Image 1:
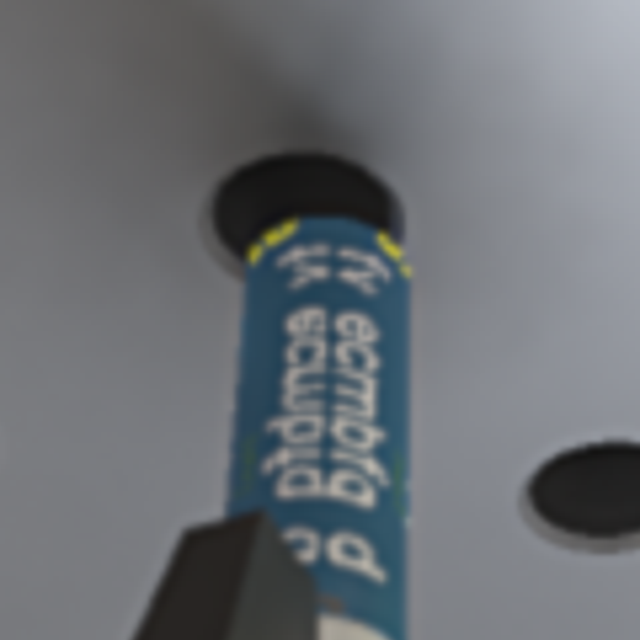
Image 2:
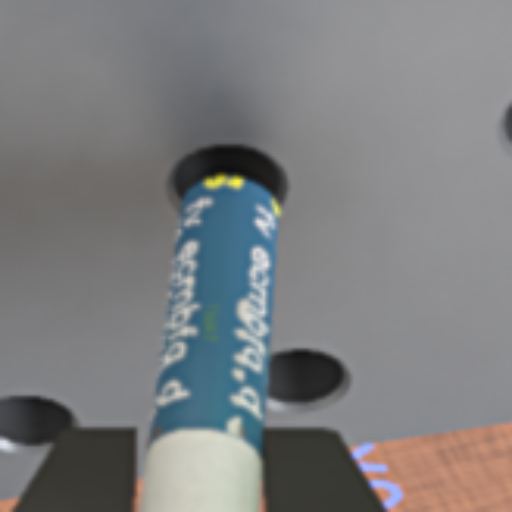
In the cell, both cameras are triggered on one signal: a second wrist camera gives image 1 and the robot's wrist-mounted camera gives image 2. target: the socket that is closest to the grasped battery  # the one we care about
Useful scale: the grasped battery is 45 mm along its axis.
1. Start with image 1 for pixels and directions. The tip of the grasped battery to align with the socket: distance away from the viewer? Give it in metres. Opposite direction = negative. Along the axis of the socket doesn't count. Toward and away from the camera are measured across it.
0.000
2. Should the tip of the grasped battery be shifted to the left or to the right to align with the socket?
left
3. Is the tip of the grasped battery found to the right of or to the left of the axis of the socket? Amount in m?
0.002 m right
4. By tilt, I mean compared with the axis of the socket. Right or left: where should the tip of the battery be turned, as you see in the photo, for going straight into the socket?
left
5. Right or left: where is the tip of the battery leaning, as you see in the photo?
right
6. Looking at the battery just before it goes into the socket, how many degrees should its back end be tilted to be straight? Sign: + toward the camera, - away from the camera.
-5°
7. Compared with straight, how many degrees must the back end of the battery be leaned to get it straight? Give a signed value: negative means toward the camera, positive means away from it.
+5°
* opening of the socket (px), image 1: (301, 225)
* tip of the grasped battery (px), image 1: (327, 276)
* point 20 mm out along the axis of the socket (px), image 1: (299, 471)
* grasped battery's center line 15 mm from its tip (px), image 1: (319, 450)
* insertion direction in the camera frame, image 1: [0.00, -0.67, 0.74]
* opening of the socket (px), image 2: (227, 187)
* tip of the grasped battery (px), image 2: (230, 209)
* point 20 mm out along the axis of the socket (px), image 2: (230, 332)
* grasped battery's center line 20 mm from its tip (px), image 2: (214, 361)
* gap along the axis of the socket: 0.005 m
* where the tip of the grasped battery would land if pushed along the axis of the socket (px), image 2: (229, 177)
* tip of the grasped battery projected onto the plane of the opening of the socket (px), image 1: (327, 220)
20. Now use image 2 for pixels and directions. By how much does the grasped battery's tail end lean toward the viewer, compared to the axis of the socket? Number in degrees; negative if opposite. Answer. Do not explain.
0
